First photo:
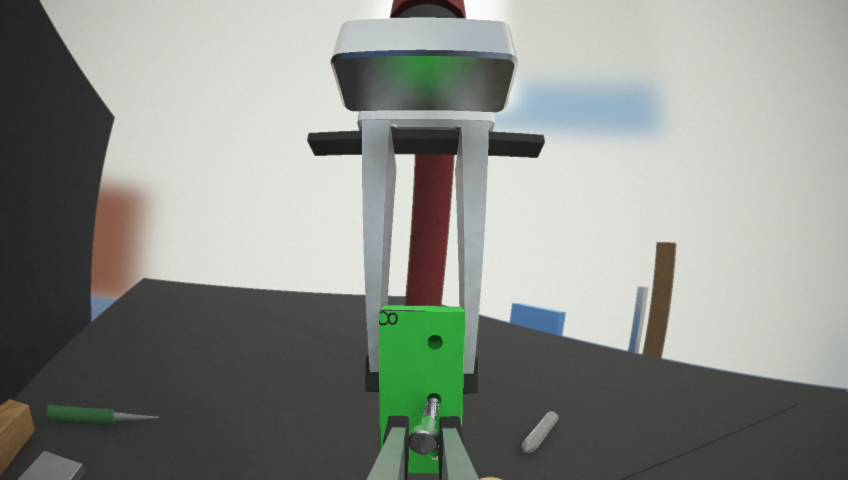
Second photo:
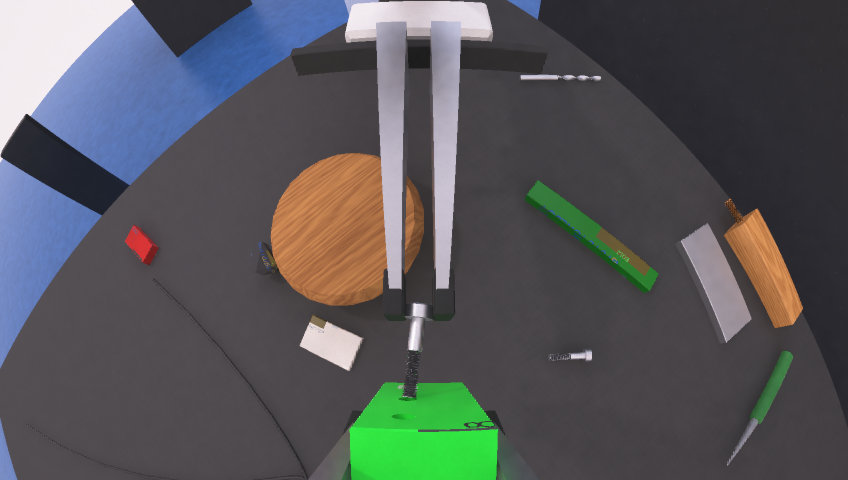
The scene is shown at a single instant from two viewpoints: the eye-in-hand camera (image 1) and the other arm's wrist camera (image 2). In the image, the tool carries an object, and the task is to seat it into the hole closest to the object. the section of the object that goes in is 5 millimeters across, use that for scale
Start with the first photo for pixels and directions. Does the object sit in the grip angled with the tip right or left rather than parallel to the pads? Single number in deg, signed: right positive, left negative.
7

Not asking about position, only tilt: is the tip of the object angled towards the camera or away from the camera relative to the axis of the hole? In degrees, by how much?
Towards, 5°

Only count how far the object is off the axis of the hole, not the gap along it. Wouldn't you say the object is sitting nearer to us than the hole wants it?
No

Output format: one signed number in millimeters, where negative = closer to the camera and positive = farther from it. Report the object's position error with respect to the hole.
1

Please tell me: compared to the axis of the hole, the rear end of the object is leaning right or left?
Left

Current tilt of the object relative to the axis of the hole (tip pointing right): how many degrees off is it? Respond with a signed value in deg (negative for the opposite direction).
7

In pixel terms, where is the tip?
[432, 403]

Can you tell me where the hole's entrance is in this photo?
[434, 399]

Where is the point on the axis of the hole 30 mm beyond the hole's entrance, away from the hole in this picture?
[435, 431]

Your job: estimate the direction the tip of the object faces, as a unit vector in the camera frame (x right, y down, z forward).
[0.12, 0.01, 0.99]

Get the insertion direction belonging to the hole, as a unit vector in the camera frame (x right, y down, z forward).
[0.01, 0.10, 0.99]

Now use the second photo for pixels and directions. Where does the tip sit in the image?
[409, 397]

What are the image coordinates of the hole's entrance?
[407, 398]

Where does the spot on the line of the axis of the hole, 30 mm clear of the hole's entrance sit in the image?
[407, 306]

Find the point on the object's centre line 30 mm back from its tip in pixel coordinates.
[419, 306]

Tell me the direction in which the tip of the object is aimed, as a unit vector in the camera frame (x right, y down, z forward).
[-0.11, 0.93, -0.34]

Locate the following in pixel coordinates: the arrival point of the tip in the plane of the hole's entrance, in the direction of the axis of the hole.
[409, 398]

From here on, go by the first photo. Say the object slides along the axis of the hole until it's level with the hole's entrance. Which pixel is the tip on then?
[432, 402]

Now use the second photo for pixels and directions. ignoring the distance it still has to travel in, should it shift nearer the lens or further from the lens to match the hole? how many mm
nearer the lens, 1 mm

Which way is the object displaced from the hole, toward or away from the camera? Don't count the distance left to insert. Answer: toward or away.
away
